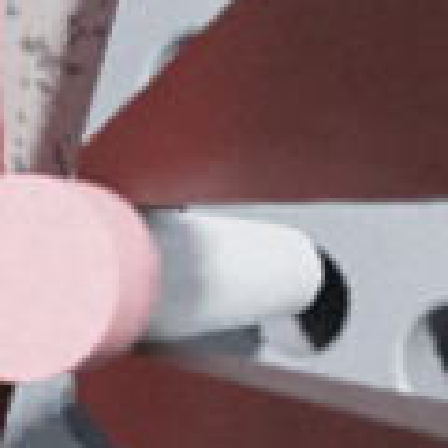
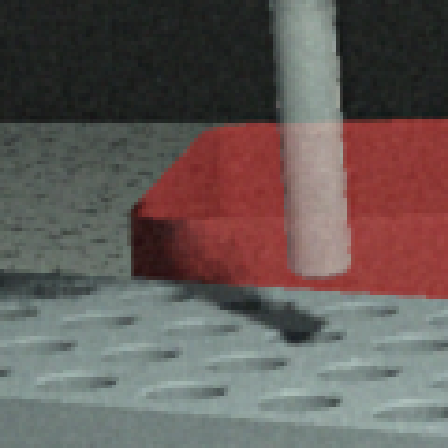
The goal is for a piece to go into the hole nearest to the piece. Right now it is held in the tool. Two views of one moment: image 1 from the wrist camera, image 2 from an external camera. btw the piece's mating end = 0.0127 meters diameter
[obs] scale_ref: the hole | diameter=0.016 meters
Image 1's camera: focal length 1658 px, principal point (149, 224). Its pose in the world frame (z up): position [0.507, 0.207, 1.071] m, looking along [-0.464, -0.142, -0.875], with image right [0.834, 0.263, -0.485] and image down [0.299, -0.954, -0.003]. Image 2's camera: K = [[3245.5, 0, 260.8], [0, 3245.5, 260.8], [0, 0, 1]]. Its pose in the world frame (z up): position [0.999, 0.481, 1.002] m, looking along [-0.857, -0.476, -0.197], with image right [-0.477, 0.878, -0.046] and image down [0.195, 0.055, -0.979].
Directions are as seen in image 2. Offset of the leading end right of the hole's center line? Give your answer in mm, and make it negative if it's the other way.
3.9
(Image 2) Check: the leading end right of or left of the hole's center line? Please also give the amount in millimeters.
right, 3.9 mm
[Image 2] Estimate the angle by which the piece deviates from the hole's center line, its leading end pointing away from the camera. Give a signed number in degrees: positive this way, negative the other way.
14
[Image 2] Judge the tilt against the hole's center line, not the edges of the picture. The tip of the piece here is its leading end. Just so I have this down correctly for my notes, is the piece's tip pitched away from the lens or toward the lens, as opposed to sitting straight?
Away
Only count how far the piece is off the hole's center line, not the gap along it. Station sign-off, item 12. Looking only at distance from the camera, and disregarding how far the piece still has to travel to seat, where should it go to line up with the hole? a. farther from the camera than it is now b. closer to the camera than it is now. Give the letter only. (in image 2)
a
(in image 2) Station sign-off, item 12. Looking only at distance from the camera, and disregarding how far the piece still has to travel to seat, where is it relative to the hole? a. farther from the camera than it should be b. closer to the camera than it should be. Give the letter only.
b
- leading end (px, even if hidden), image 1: (274, 272)
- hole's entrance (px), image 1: (293, 302)
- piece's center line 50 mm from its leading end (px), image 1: (187, 274)
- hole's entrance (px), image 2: (304, 335)
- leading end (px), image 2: (319, 267)
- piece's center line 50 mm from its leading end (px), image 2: (304, 42)
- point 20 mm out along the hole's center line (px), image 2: (300, 241)
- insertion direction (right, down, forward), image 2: [0.05, 0.98, 0.20]
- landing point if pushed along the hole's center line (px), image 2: (323, 339)
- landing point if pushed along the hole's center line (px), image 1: (319, 269)
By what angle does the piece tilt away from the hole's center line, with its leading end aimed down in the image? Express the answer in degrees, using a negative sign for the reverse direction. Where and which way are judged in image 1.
0
